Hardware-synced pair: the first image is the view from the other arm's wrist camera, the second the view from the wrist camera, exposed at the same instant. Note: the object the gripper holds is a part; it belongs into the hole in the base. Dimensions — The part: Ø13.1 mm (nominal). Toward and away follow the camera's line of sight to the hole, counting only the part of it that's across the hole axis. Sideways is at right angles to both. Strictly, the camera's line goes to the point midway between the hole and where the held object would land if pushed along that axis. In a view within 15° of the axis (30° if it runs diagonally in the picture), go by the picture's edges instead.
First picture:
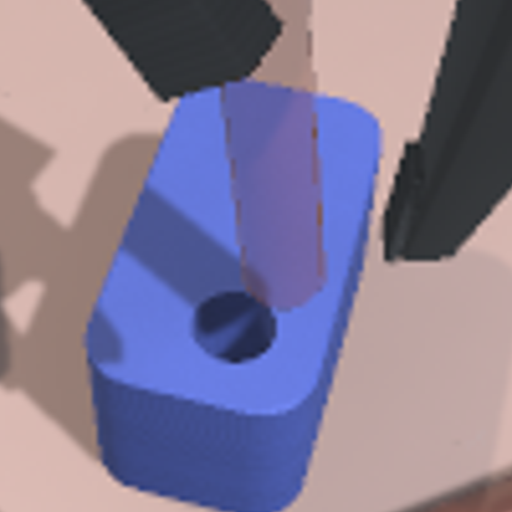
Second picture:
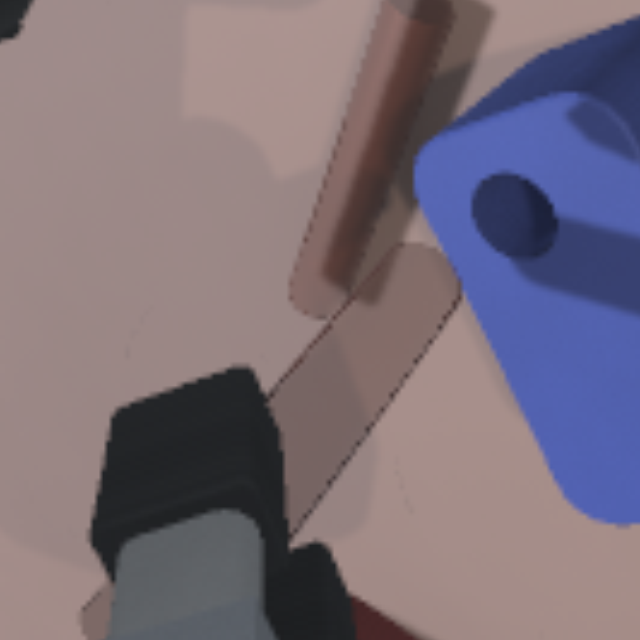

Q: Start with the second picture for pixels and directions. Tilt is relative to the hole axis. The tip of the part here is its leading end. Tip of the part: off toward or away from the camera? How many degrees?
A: Away, 5°

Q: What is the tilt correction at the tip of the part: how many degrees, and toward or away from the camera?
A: 5° toward the camera

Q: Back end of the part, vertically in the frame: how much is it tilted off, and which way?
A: 5°, down

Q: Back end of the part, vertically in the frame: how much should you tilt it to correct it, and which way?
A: 5°, up

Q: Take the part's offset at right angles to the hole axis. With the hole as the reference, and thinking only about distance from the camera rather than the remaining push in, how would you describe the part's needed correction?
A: Closer to the camera

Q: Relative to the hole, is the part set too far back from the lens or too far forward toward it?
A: Too far back from the lens, 7.5 mm.
